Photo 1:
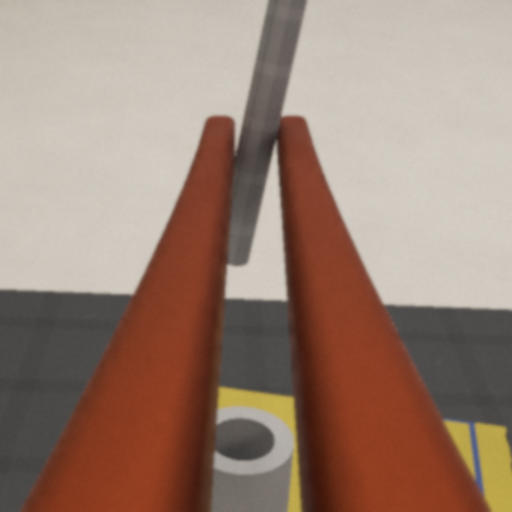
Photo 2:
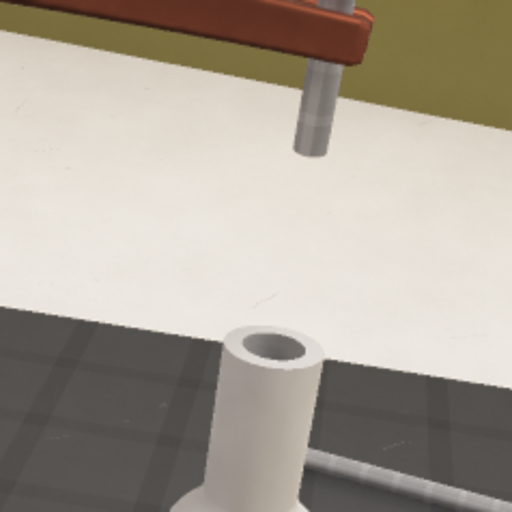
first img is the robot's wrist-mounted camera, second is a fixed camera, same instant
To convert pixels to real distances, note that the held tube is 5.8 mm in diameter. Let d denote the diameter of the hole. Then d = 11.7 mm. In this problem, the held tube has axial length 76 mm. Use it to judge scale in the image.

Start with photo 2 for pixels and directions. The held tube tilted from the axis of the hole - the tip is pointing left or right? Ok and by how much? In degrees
1° left
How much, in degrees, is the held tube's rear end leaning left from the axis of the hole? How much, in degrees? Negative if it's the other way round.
-1
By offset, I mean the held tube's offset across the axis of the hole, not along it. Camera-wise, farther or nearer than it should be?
Farther
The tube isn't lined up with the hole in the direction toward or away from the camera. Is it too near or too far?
Too far
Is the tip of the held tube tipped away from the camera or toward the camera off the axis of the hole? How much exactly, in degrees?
8° away
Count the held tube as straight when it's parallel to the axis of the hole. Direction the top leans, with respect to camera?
Toward the camera.
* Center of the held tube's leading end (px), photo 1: (231, 257)
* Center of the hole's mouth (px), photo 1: (242, 438)
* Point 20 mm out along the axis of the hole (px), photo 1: (249, 339)
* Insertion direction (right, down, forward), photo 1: [-0.07, 0.95, 0.31]
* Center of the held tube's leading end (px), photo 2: (310, 150)
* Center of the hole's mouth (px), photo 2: (274, 346)
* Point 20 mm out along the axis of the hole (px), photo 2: (291, 241)
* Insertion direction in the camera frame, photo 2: [-0.10, 0.85, 0.52]
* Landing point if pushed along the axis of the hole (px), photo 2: (279, 338)
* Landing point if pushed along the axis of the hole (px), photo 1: (220, 435)
